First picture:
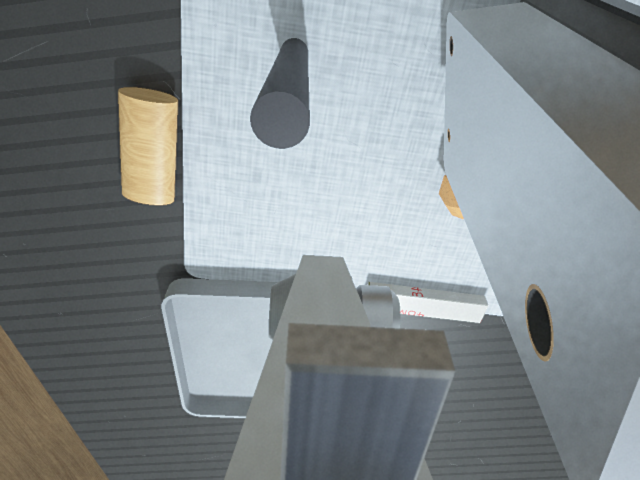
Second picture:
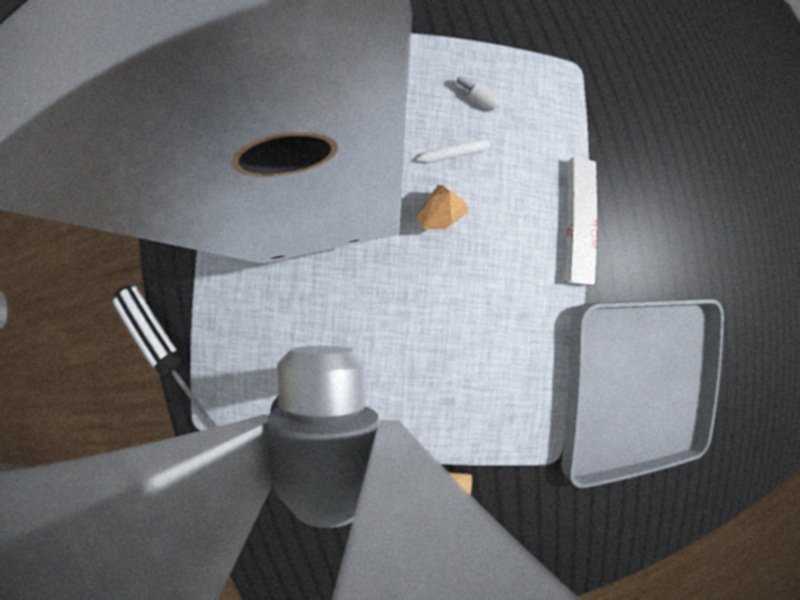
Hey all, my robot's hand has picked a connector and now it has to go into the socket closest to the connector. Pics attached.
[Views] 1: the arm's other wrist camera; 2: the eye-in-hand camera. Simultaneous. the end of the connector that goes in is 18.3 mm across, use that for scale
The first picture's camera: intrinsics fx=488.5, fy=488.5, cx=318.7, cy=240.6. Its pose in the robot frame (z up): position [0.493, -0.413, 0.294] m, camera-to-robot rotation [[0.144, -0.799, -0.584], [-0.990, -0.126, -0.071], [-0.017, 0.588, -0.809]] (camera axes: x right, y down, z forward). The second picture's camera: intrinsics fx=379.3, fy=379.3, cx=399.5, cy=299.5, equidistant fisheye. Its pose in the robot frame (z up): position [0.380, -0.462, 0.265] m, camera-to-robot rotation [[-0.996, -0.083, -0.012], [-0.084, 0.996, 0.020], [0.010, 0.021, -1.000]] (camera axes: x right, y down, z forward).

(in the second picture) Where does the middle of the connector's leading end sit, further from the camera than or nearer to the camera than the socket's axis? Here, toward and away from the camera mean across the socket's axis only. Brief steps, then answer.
The second picture: tip at (321, 349), socket at (284, 156)
The first picture: tip at (396, 317), socket at (538, 322)
Let g be the gap along the axis, d the offset away from the second picture's camera, and s the offset to the right in the second picture
s ≈ 0.8 mm
In the second picture it looks 38.1 mm out along the axis: 0.92 g + 0.39 d = 38.1
In the first picture it looks -4.4 mm across the axis (down is positive): -0.87 d + 0.5 s = -4.4
Solving: g = 39.1 mm, d = 5.5 mm
Answer: Further

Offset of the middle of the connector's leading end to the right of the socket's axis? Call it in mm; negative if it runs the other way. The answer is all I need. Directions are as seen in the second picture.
0.8
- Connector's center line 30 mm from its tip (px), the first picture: (294, 312)
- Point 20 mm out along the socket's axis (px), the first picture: (465, 327)
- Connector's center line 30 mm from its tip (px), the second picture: (326, 482)
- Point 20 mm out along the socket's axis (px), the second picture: (299, 254)
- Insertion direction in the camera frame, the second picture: [-0.19, -0.98, -0.02]
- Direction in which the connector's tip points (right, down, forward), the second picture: [0.01, -1.00, 0.00]
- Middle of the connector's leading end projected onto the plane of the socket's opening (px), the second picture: (290, 166)
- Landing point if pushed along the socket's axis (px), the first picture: (531, 306)

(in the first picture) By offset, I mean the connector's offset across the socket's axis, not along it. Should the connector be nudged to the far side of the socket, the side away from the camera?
No

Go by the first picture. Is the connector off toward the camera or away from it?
away

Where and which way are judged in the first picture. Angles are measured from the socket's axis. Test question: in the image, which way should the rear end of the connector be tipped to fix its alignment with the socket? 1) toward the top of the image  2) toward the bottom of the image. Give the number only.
2
